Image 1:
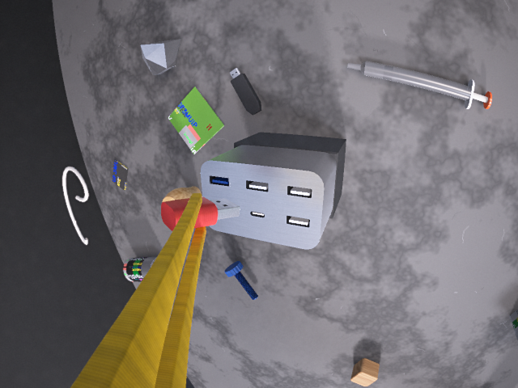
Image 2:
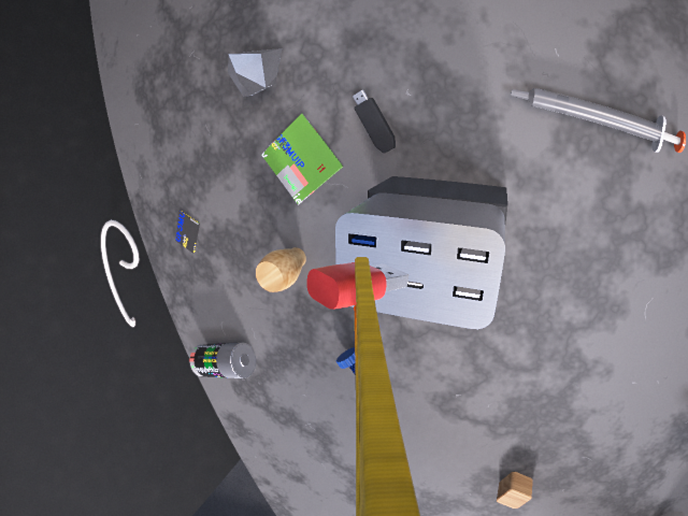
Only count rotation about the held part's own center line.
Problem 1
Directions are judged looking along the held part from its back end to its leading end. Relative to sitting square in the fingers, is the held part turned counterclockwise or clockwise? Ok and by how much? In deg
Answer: counterclockwise, 7°

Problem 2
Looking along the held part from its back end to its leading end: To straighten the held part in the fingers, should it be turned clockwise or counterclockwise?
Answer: clockwise
